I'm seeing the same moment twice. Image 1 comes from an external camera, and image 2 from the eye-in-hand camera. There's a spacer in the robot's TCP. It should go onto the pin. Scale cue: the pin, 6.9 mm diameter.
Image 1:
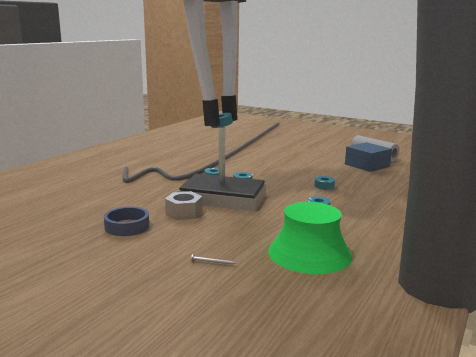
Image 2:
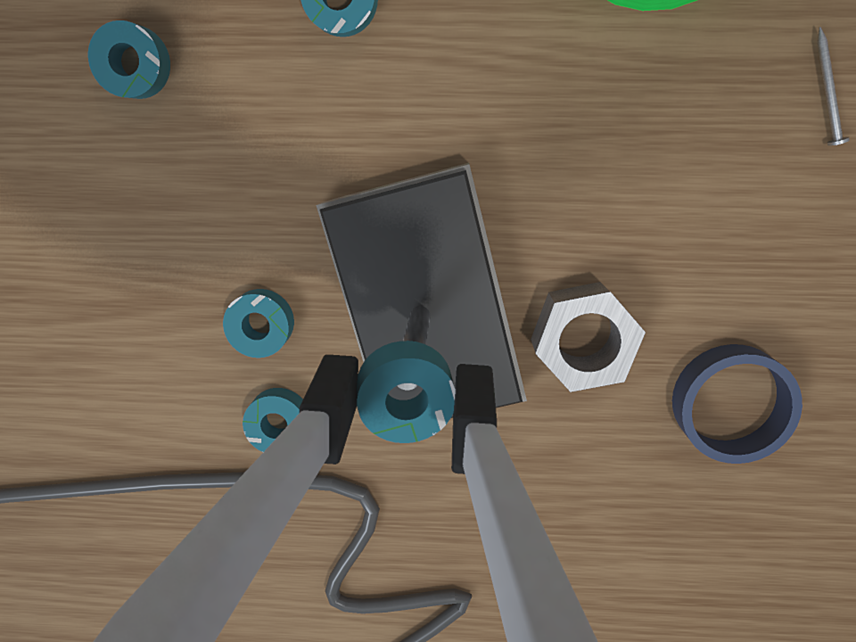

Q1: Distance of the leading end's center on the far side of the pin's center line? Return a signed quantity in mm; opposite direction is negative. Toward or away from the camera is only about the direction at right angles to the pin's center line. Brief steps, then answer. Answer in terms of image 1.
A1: Image 1: leading end at [222, 124], pin at [222, 127]
Image 2: leading end at [404, 382], pin at [406, 377]
Let g be the gap along the axis, d the offset away from image 1's camera, and s the offset to the right in image 1
s ≈ -0.1 mm
In image 1 it looks 2.8 mm out along the axis: 0.98 g + 0.21 d = 2.8
In image 2 it looks -0.4 mm across the axis (right is positive): -0.72 d - 0.69 s = -0.4
Solving: g = 2.7 mm, d = 0.7 mm
Answer: 0.7
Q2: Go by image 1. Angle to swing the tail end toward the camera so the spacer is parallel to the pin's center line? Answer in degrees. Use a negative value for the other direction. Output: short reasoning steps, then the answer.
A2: If it were straight, the spacer would be seen about 78° from end-on
It's seen about 77° from end-on
Its tail end leans 78 - 77 = 1° toward the camera, so its leading end points away from the camera
Answer: -1
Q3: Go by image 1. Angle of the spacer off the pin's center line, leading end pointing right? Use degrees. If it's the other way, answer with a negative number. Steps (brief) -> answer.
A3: Leading end at [222, 124]
10 mm back along its center line: [219, 115]
If it were straight, that would be at [222, 114]
The difference has a component of 2.2 px left
At about 0.97 px/mm, that's 2.2 / 0.97 = 2.3 mm
Its tail end leans asin(2.3 / 10) = 13° that way, so its leading end points right
Answer: 13
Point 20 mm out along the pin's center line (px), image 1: [222, 108]
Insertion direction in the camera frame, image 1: [-0.01, 0.95, 0.31]
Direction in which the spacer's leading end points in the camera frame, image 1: [0.21, 0.92, 0.34]
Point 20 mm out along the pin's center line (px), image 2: [400, 407]
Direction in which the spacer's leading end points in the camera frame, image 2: [-0.10, -0.43, 0.90]
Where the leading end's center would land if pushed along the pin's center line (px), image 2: [405, 378]
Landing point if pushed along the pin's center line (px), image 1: [222, 127]
